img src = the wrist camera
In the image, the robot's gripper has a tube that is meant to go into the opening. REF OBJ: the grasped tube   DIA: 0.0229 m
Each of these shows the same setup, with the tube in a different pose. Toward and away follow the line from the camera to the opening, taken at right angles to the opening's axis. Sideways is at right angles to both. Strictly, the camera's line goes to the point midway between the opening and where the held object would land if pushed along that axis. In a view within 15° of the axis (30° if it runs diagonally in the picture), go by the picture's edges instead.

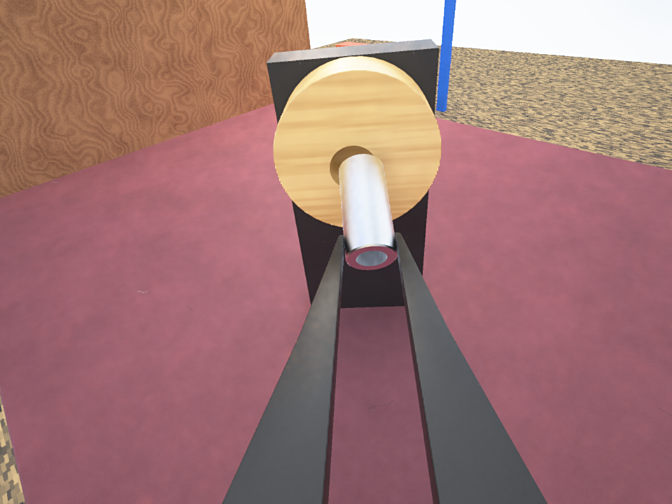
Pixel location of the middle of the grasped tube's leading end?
(361, 170)
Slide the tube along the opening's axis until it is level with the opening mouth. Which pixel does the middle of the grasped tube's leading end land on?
(360, 163)

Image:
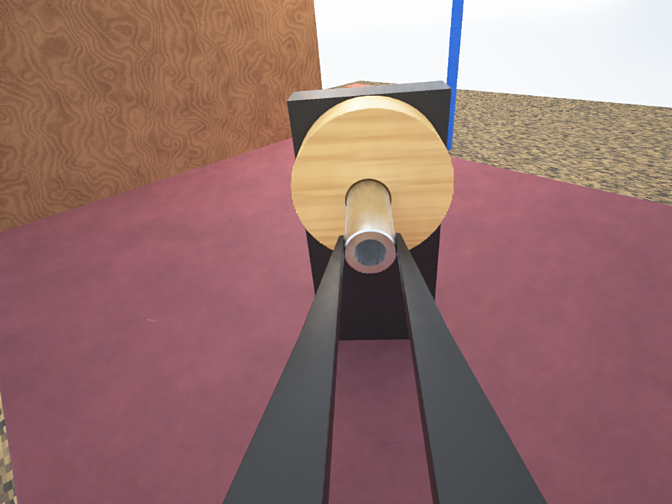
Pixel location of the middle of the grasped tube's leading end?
(368, 200)
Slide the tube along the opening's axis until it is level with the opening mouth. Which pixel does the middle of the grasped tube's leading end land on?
(368, 200)

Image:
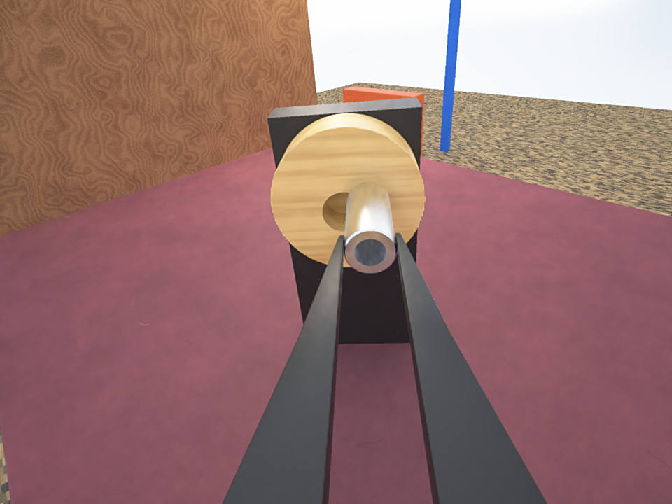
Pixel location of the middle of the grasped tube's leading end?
(368, 201)
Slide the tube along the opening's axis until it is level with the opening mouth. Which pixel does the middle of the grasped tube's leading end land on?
(367, 197)

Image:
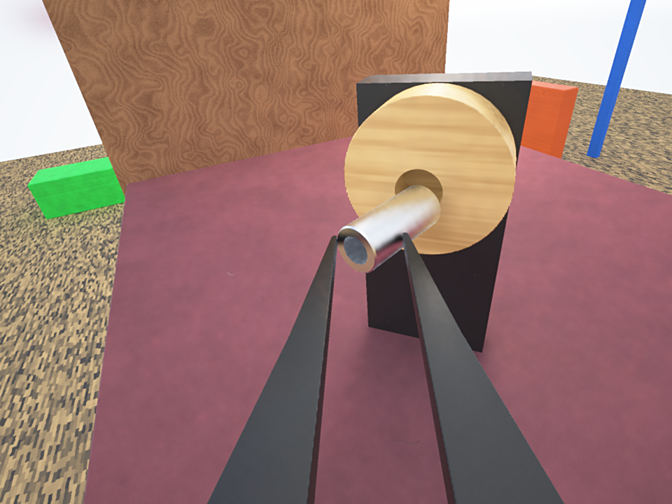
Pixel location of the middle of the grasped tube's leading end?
(420, 206)
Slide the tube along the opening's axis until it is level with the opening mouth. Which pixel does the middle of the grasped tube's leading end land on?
(423, 200)

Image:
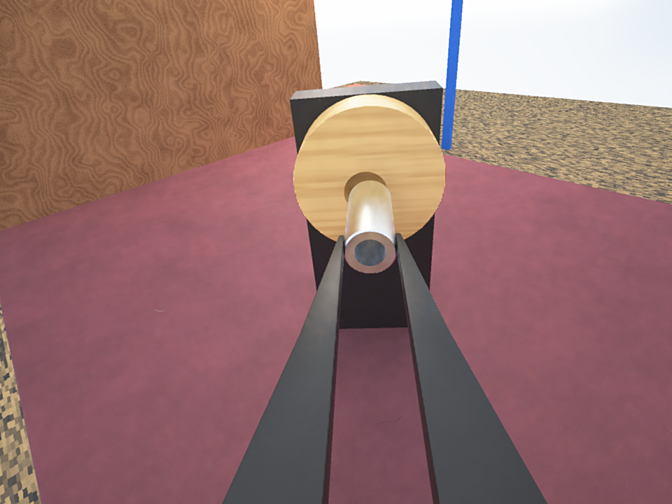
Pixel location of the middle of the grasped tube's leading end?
(369, 200)
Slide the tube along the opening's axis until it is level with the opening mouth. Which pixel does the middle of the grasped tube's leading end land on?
(369, 188)

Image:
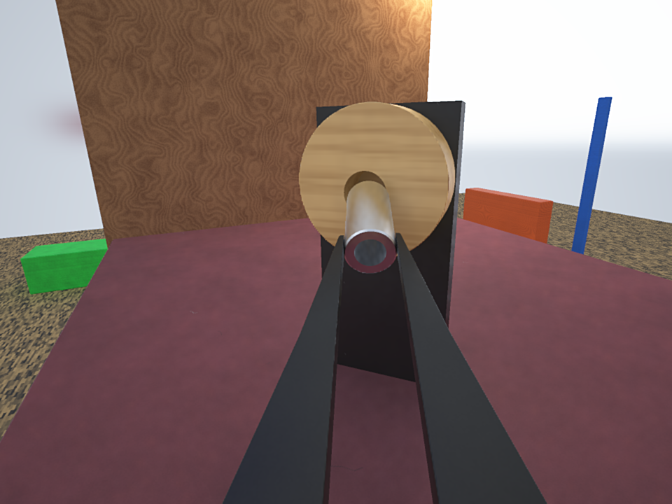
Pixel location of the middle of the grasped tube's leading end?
(368, 200)
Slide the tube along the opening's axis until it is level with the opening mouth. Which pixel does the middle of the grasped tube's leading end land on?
(372, 198)

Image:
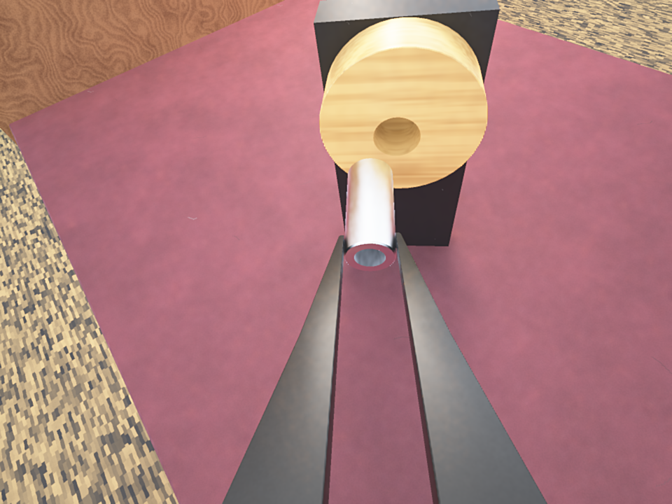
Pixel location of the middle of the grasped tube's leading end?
(370, 175)
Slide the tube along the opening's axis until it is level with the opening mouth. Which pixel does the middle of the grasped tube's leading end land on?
(372, 143)

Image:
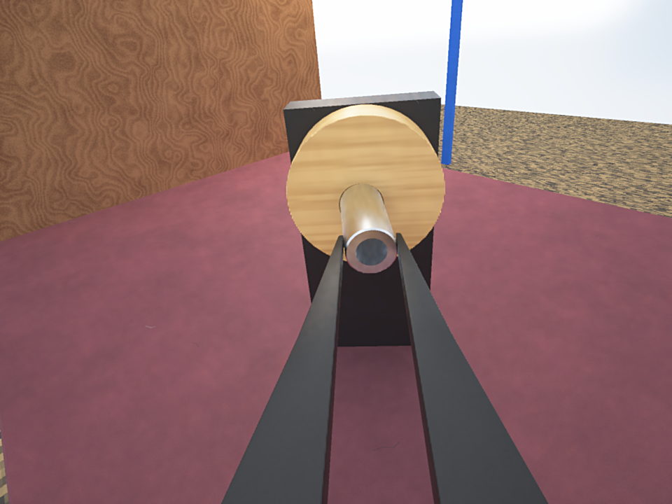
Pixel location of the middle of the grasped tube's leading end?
(361, 203)
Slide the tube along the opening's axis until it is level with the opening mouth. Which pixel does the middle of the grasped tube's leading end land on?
(361, 200)
